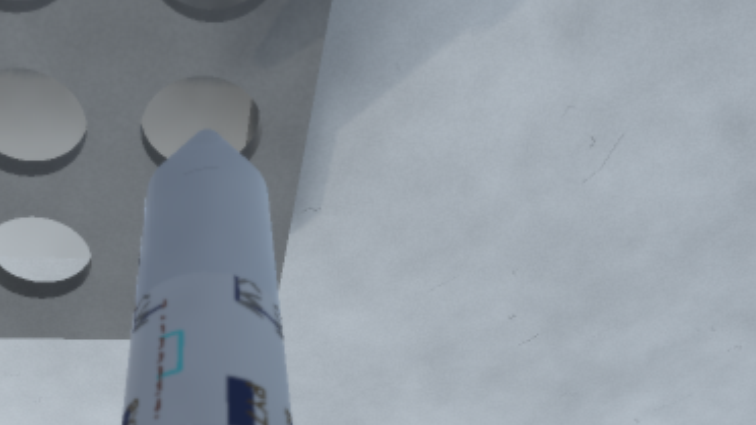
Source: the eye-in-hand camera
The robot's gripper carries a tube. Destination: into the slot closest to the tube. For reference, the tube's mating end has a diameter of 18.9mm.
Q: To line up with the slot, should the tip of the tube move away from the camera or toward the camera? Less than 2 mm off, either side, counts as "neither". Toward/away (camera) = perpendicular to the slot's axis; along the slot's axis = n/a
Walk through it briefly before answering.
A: Tip at [207, 140], slot at [201, 131]
Gap along the axis ≈ 8.6 mm
Pushed straight in, it lands at [204, 115]
Its miss has a component of 15.6 px toward the camera
Scale that way ≈ 4.78 px/mm
Offset = 15.6 / 4.78 = 3.3 mm
So: Away

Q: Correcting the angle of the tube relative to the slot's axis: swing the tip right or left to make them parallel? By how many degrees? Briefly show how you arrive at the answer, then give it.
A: Tip at [207, 140]
50 mm back along its center line: [207, 362]
If it were straight, that would be at [227, 361]
The difference has a component of 20.8 px left
At about 8.24 px/mm, that's 20.8 / 8.24 = 2.5 mm
Its back end leans asin(2.5 / 50) = 3° that way, so its tip points right
So: Left, 3°

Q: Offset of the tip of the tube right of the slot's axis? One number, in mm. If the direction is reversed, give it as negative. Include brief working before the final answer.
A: Tip at [207, 140], slot at [201, 131]
Gap along the axis ≈ 8.6 mm
Pushed straight in, it lands at [204, 115]
Its miss has a component of 4.6 px right
Scale that way ≈ 5.48 px/mm
Offset = 4.6 / 5.48 = 0.8 mm
So: 0.8

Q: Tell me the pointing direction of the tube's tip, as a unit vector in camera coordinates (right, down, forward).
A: [0.00, -0.65, 0.76]

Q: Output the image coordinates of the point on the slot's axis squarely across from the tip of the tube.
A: [203, 157]
